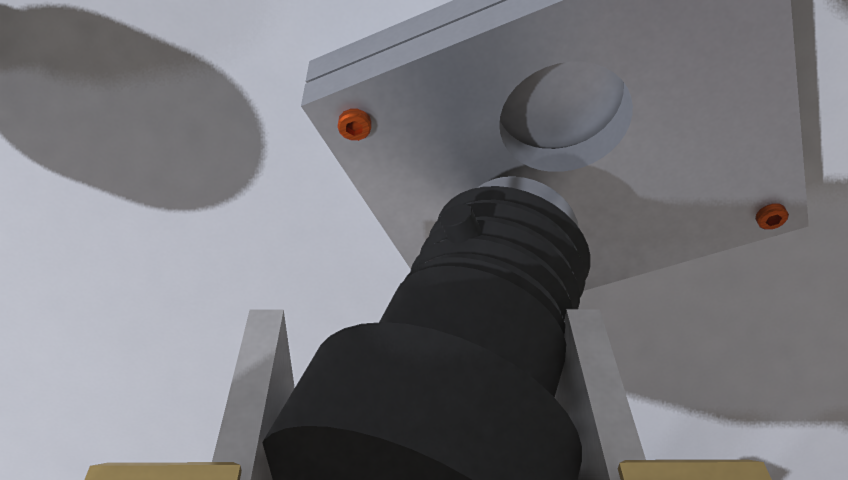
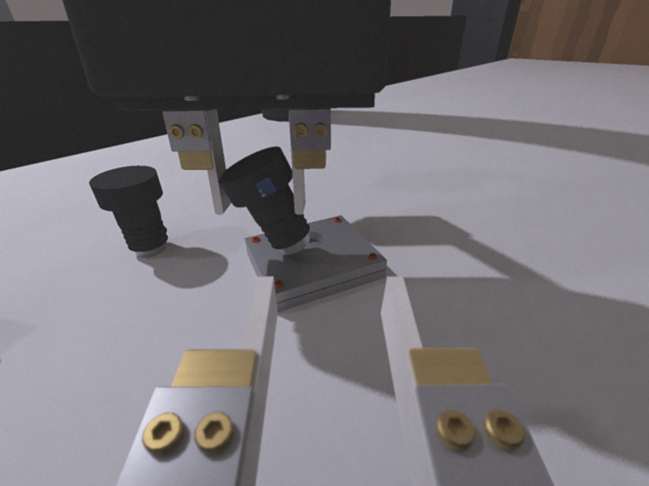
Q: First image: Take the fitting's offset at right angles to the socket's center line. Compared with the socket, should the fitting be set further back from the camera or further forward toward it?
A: Further forward

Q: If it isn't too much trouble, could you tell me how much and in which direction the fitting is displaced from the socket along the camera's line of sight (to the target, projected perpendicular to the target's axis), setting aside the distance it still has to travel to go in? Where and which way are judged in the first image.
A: 12 mm away from the camera

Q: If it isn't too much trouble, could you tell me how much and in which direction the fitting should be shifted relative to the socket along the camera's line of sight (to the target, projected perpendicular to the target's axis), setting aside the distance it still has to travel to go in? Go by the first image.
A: 12 mm toward the camera

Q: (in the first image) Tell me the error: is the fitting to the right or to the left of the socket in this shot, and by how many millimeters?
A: To the left, 9 millimeters

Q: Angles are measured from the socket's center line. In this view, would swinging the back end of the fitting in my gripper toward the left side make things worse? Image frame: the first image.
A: Yes

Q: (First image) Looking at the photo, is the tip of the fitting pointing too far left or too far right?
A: It's pointing too far right.
